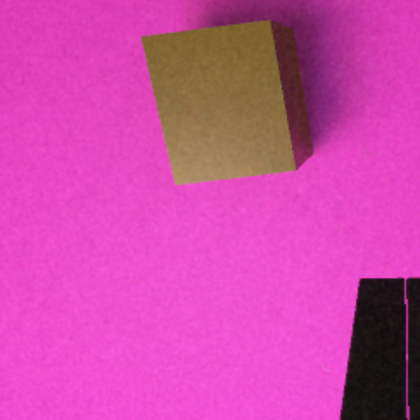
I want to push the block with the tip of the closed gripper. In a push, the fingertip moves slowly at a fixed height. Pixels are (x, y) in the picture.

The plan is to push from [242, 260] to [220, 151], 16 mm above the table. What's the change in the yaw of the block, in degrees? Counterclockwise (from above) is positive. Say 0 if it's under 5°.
-10
